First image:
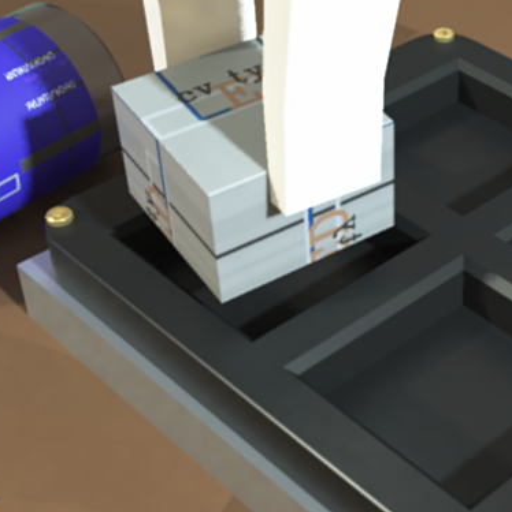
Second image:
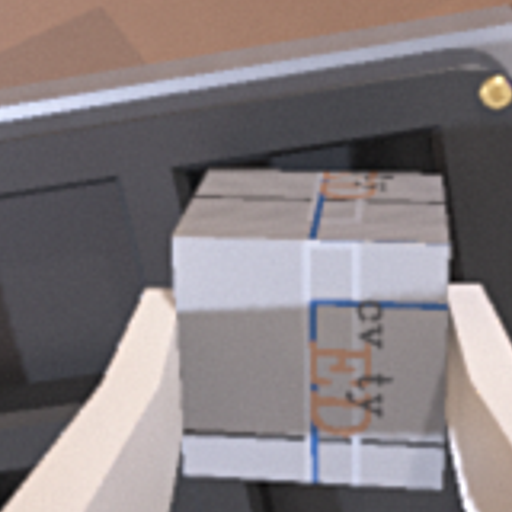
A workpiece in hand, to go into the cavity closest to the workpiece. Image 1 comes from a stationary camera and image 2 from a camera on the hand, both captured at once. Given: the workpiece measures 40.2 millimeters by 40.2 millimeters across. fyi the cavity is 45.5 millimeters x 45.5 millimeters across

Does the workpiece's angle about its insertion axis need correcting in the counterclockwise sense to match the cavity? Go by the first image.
Yes.

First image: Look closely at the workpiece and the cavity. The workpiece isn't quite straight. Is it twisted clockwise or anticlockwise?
clockwise

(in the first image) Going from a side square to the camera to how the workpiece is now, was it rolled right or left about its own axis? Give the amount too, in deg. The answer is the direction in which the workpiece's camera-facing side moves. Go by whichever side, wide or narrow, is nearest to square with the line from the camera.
right, 26 degrees

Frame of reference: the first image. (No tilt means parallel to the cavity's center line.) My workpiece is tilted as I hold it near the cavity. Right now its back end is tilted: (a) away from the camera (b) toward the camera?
b
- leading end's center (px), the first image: (260, 209)
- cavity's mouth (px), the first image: (270, 232)
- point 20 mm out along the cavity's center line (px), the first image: (264, 156)
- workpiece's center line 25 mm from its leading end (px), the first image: (252, 115)
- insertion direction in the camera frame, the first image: [-0.05, 0.80, 0.60]
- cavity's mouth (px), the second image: (327, 268)
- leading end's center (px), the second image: (325, 278)
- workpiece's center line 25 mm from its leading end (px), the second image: (311, 355)
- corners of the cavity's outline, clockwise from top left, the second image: (183, 175), (431, 136), (465, 357), (232, 388)
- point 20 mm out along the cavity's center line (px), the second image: (326, 327)
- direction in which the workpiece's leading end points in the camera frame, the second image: [0.10, -0.23, 0.97]
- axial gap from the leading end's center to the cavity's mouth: 7 mm
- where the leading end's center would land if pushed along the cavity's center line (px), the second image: (325, 258)
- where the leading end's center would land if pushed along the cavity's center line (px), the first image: (263, 236)

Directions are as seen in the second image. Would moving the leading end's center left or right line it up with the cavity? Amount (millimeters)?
0 mm

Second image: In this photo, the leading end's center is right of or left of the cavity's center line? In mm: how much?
0 mm
